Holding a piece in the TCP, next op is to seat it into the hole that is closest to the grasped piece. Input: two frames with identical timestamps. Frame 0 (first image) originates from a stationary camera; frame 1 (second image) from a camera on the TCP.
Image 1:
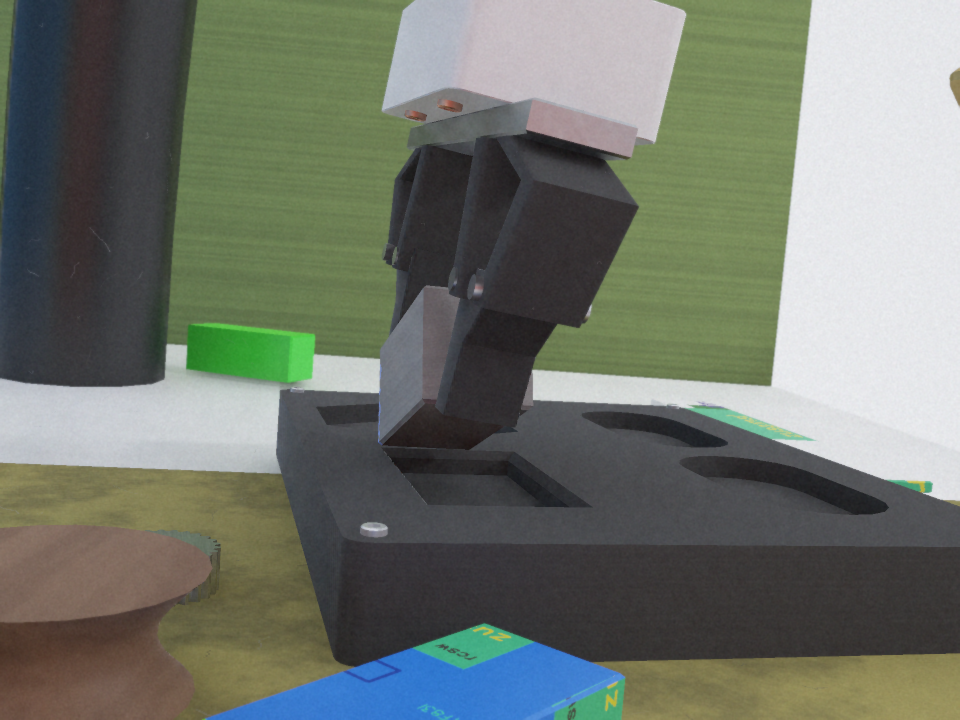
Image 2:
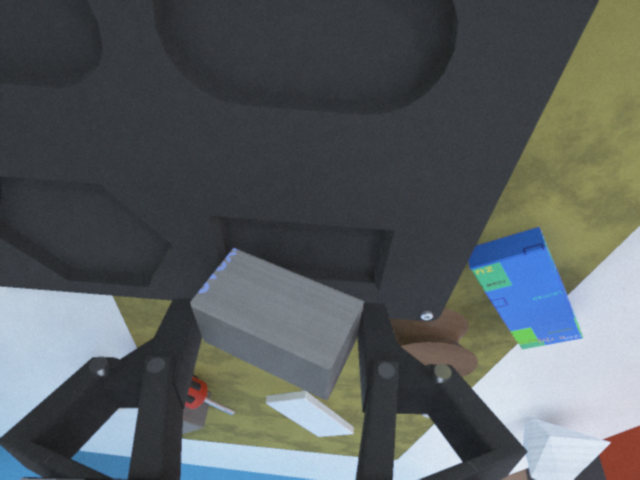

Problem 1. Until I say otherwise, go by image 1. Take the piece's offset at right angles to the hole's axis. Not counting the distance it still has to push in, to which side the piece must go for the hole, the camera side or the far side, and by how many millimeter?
To the far side, 1 mm.

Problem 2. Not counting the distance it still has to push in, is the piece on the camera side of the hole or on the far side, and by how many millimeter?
On the camera side, 1 mm.

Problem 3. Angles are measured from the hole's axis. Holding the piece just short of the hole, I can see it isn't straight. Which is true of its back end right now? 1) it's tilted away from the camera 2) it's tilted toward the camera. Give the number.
1

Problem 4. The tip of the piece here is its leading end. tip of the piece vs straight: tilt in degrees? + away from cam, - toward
-21.3°

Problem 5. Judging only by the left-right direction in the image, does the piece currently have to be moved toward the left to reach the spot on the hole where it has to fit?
No

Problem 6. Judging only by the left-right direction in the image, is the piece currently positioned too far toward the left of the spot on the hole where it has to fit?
Yes

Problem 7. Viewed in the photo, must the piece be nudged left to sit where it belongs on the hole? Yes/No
No

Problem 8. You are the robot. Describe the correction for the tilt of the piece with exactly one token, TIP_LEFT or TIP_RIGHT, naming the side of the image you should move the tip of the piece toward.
TIP_LEFT
